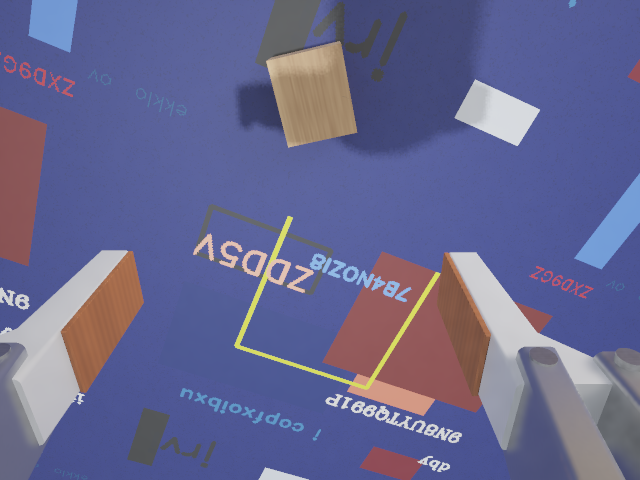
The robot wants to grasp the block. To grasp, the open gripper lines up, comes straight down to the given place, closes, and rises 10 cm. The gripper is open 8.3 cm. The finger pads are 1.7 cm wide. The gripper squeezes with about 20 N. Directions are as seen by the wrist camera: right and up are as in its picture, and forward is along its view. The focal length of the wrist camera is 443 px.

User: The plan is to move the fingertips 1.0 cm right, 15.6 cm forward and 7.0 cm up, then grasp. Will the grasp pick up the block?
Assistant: No.

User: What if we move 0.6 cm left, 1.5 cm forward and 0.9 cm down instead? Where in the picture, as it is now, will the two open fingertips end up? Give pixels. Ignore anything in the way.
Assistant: (138, 300) and (406, 302)

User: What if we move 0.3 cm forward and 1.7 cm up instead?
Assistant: (142, 215) and (437, 216)
